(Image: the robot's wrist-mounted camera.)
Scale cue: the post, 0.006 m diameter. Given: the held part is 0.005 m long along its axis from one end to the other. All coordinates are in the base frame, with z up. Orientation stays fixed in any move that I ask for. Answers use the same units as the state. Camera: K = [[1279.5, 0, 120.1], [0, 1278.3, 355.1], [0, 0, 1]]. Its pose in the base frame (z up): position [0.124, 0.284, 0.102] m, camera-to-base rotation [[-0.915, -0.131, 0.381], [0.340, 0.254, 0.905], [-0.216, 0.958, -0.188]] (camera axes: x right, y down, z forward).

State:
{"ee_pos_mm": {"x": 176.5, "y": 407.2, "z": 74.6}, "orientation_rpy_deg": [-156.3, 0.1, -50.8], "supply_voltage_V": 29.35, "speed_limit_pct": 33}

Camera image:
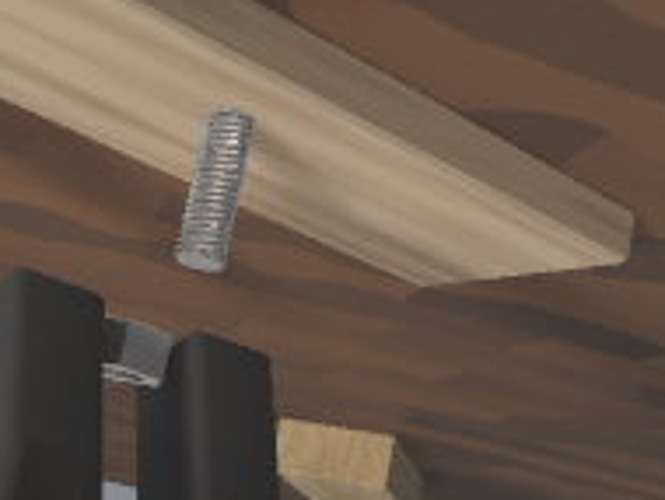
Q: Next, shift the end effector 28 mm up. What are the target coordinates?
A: {"x": 176.5, "y": 407.2, "z": 102.6}
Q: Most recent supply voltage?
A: 29.35 V
